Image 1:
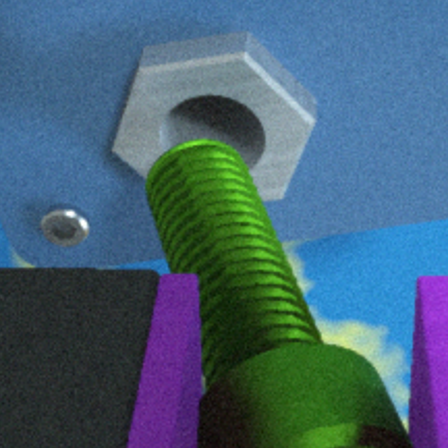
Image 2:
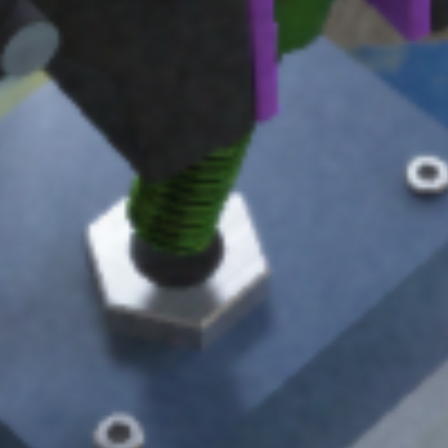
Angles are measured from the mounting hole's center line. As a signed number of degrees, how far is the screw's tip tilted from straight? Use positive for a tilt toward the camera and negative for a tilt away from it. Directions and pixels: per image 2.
+10°
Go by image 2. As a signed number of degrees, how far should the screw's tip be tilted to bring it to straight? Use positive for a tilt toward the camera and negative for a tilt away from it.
-10°
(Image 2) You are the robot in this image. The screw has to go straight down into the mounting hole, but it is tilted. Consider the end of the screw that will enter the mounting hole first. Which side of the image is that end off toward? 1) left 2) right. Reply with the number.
1
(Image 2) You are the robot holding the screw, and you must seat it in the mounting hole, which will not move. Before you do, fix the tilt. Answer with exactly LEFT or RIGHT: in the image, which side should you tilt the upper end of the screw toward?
LEFT
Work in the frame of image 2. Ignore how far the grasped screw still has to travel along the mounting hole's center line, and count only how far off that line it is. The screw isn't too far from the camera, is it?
No, it isn't.
